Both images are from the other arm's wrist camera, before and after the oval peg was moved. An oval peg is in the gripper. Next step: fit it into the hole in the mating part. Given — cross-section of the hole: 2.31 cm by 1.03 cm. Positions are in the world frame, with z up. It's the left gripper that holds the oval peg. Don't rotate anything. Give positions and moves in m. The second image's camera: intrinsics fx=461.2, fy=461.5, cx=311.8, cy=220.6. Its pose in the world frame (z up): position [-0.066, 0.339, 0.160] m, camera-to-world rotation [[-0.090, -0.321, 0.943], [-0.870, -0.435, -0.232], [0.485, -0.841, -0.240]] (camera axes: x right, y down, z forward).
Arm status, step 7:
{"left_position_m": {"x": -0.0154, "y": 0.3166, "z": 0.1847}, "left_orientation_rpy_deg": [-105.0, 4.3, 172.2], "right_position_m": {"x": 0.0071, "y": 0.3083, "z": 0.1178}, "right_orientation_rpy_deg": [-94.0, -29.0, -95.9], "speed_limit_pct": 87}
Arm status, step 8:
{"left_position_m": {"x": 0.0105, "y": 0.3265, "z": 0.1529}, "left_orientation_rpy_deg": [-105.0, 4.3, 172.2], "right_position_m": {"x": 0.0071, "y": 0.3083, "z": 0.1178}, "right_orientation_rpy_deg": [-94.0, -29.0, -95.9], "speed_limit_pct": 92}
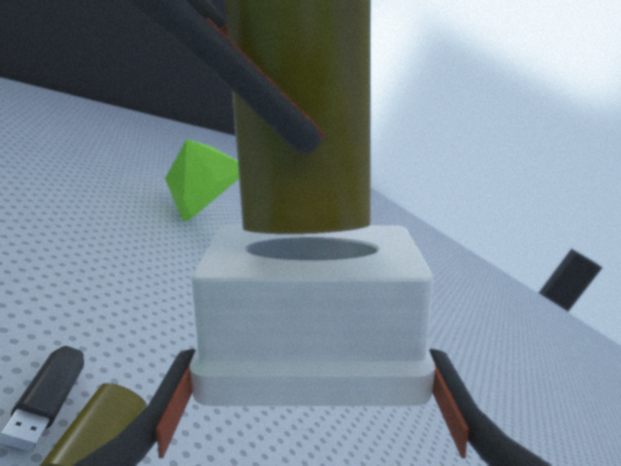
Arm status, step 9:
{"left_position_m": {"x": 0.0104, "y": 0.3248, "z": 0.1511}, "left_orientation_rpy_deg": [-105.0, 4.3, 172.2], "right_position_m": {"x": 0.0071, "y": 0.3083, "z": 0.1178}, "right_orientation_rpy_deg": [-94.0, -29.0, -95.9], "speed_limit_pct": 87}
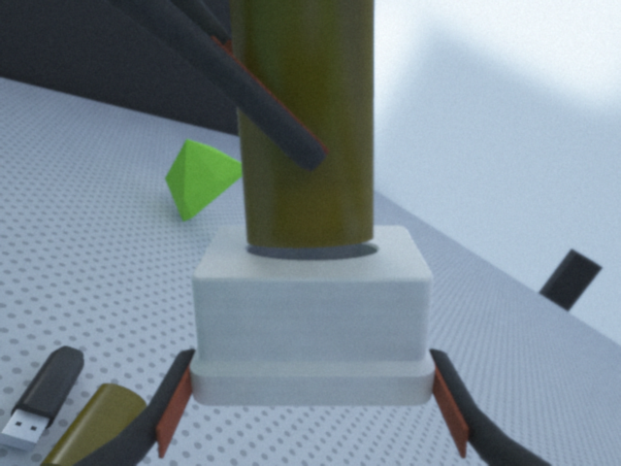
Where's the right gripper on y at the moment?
0.3083

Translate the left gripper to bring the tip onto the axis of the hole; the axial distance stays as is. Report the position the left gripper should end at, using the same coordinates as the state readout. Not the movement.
{"x": 0.0104, "y": 0.3245, "z": 0.1513}
